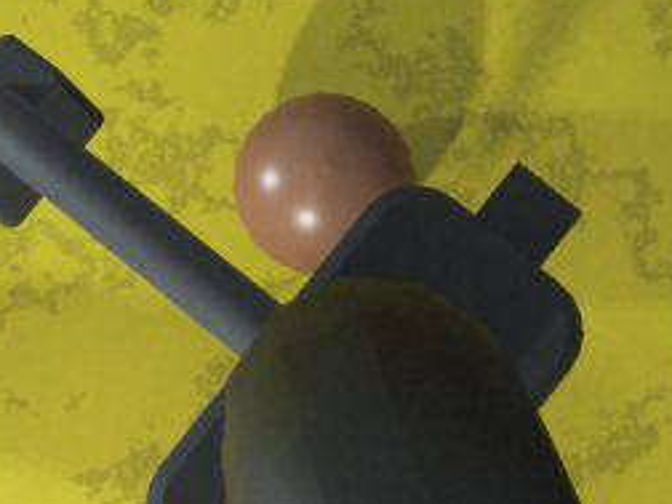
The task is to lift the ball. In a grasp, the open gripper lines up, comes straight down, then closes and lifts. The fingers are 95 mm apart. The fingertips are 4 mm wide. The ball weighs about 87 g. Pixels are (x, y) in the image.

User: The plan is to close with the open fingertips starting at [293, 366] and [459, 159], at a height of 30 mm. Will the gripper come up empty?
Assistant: Yes
